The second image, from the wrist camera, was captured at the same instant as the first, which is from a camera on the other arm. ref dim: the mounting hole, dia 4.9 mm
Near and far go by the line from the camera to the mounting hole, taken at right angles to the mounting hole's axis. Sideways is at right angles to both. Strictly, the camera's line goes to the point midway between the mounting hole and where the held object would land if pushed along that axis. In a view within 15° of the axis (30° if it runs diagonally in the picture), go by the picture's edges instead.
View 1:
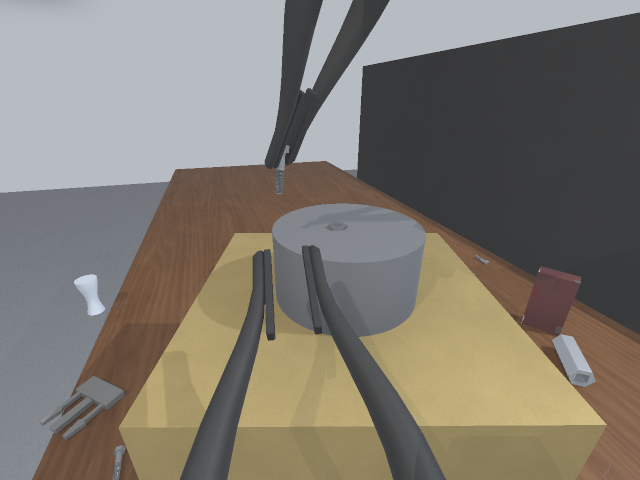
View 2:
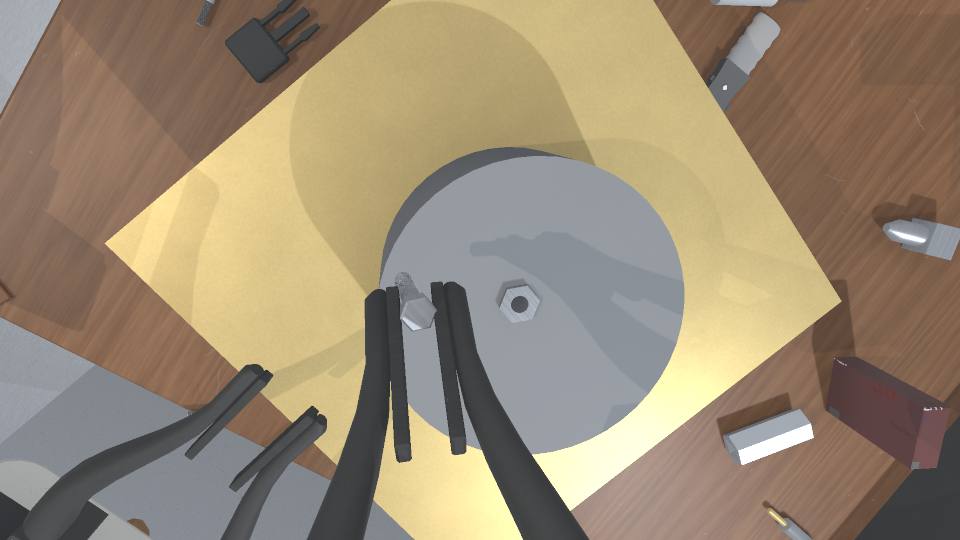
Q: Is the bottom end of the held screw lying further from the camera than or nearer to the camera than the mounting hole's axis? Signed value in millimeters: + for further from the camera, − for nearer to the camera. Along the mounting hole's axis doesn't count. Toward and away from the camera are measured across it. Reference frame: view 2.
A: -24.2
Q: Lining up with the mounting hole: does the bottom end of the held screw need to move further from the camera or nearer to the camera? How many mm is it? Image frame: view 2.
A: 24.2 mm further
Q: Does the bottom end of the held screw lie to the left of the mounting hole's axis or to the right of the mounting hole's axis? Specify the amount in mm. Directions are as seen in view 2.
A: 24.5 mm left
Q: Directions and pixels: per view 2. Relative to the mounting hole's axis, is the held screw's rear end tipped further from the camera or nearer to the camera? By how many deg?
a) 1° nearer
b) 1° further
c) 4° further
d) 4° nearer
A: c
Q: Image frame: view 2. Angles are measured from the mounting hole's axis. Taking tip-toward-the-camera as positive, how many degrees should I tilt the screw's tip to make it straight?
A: -4 degrees
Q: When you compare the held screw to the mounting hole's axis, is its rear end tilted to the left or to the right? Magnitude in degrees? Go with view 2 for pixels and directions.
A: 6° right
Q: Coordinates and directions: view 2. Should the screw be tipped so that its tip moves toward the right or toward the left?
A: Its tip should move toward the right.
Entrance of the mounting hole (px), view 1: [337, 225]
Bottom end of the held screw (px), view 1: [279, 193]
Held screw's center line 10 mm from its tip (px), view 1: [280, 172]
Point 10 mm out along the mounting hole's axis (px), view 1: [338, 208]
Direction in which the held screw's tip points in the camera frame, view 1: [-0.10, 0.93, 0.34]
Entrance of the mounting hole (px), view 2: [519, 304]
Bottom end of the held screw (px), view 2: [402, 280]
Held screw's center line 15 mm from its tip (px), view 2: [412, 301]
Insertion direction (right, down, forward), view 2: [-0.13, -0.25, 0.96]
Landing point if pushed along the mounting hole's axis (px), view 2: [402, 256]
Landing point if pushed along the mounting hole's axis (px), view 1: [281, 235]
